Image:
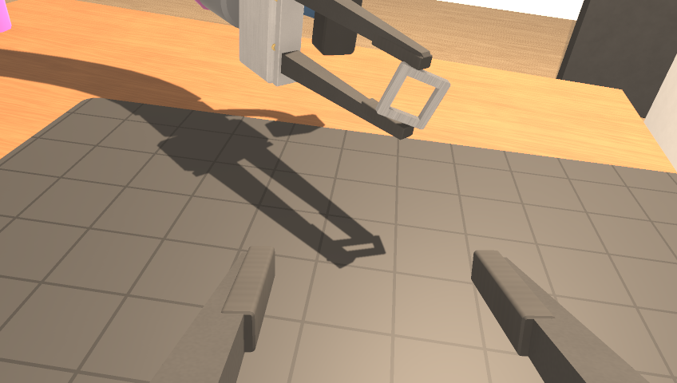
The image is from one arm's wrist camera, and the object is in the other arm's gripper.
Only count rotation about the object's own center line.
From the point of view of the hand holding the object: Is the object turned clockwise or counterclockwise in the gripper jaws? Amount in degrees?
Counterclockwise, 18 degrees
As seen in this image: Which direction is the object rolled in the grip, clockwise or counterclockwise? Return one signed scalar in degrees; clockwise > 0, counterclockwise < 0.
18
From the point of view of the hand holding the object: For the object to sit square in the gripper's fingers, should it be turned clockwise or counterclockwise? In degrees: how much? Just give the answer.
Clockwise, 18 degrees
